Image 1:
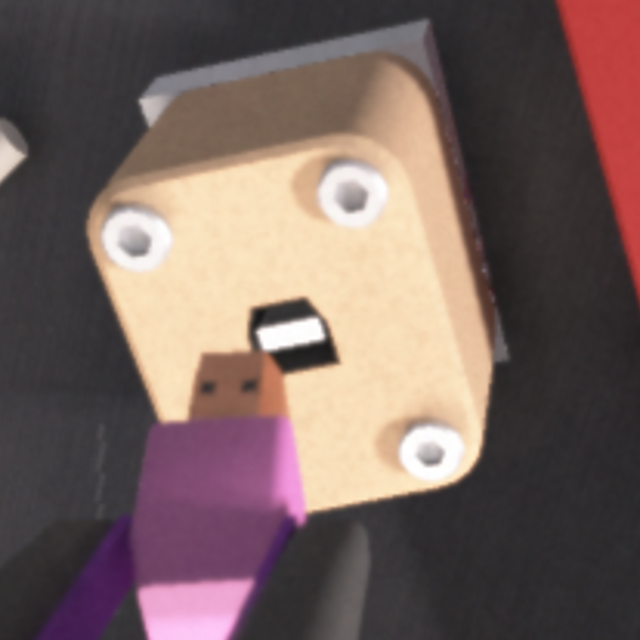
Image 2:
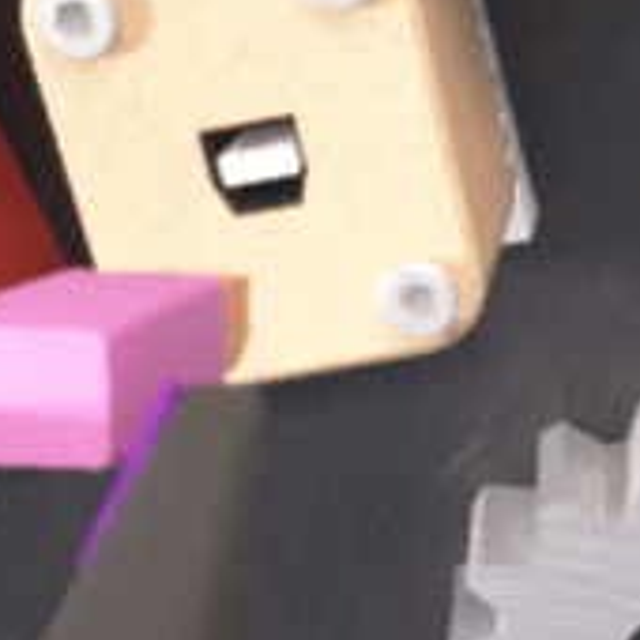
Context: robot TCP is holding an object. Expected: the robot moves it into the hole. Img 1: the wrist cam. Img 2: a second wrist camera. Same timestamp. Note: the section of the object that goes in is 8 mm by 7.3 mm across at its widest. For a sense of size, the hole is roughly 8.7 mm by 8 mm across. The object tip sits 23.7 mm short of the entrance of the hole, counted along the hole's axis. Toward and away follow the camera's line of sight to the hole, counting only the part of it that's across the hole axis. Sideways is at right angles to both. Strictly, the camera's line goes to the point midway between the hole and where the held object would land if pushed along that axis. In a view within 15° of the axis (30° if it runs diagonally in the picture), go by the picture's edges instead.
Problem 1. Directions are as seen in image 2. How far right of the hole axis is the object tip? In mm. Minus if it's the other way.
0.1

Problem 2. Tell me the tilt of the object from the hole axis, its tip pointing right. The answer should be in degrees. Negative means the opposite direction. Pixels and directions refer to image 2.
4.7

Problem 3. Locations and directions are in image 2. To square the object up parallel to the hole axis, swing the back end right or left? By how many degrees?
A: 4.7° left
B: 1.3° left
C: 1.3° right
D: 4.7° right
D

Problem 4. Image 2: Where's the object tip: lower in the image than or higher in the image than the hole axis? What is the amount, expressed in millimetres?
5.7 mm lower

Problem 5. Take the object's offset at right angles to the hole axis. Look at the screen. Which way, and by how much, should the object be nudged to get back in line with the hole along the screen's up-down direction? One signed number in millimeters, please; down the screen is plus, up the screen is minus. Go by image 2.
-5.7 mm

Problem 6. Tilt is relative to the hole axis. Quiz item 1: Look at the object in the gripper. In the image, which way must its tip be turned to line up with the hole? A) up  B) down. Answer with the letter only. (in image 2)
A

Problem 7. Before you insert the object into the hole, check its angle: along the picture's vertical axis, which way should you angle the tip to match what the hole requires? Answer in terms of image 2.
Up

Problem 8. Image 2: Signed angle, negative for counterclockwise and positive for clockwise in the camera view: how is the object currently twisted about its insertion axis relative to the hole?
11.3°

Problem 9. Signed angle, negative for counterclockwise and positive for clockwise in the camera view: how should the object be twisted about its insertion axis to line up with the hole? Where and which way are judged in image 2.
-11.3°
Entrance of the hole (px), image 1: (289, 337)
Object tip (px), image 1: (239, 383)
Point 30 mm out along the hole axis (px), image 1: (237, 472)
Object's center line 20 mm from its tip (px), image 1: (222, 524)
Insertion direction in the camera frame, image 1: [-0.04, -0.53, 0.85]
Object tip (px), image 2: (200, 320)
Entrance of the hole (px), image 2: (257, 167)
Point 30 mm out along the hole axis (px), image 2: (172, 273)
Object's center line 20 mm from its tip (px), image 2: (104, 364)
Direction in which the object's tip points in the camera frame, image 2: [0.12, -0.22, 0.97]
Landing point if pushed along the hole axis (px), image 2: (263, 231)
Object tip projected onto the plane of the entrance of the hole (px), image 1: (281, 285)

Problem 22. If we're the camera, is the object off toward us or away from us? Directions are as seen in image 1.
toward us

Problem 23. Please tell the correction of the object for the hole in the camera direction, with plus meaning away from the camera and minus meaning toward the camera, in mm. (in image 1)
+5.0 mm
